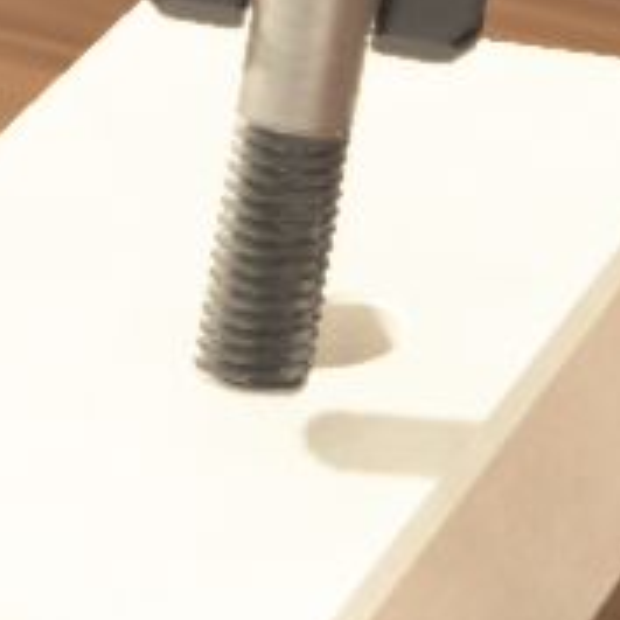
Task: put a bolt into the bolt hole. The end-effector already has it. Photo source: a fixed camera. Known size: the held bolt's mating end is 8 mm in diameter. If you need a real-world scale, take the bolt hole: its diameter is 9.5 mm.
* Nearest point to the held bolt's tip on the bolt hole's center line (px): [330, 282]
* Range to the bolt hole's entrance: 32.0 cm
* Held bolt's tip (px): [250, 377]
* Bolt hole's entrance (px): [335, 330]

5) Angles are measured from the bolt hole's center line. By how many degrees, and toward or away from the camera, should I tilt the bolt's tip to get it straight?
10 degrees, away from the camera.

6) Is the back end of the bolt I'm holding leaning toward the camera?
No.

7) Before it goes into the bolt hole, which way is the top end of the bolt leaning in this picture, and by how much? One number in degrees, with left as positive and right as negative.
-15°

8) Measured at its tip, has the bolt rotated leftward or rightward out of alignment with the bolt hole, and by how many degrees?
Leftward, 15°

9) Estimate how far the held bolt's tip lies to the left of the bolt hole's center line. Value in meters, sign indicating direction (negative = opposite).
+0.0061
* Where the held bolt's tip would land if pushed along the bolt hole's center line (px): [257, 426]

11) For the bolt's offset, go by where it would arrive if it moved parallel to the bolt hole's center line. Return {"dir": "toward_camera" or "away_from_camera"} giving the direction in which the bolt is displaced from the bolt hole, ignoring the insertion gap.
{"dir": "toward_camera"}

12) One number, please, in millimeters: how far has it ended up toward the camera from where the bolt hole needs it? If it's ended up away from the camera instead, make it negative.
+11.8 mm
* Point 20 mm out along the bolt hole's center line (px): [306, 79]
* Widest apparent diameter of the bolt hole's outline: 137 px
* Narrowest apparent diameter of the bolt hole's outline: 67 px
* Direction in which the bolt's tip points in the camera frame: [-0.24, 0.92, 0.32]
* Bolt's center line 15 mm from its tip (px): [285, 170]
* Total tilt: 18°
